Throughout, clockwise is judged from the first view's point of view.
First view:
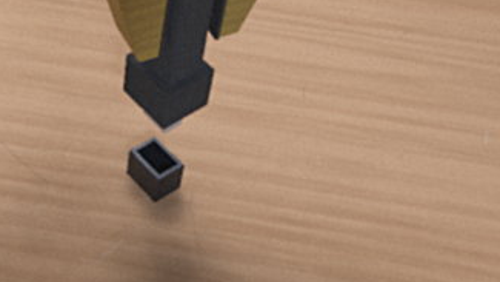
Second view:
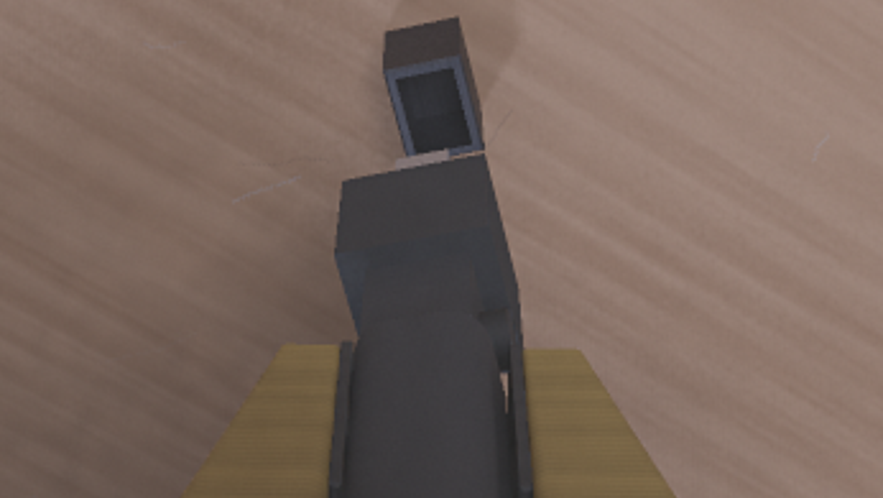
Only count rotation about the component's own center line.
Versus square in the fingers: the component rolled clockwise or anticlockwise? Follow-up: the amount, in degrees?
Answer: 13.2° anticlockwise
